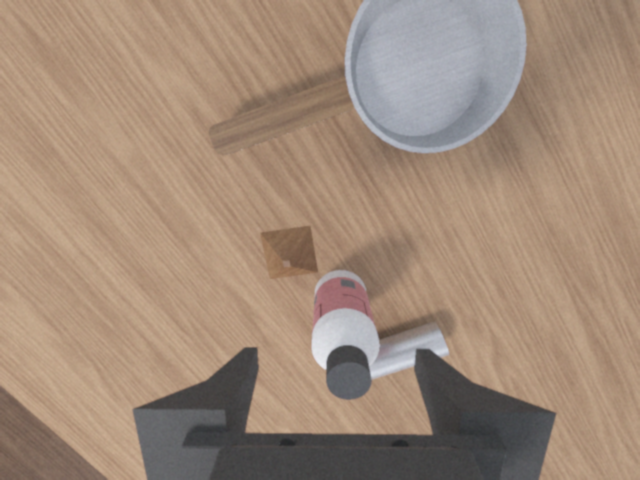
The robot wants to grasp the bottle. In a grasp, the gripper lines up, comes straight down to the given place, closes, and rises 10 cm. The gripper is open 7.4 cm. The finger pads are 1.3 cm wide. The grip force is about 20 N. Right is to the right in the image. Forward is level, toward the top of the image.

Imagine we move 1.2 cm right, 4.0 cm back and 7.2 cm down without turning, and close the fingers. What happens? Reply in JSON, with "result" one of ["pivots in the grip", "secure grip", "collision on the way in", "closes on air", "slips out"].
{"result": "secure grip"}

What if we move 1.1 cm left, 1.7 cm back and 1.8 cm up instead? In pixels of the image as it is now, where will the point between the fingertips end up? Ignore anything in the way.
(312, 418)

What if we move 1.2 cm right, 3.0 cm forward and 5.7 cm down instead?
(353, 256)

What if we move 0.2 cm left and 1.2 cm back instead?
(331, 379)

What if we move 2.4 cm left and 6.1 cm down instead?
(296, 297)

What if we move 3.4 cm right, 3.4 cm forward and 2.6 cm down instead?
(402, 269)

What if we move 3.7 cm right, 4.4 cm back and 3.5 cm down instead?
(394, 383)

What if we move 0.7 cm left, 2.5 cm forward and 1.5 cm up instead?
(322, 330)
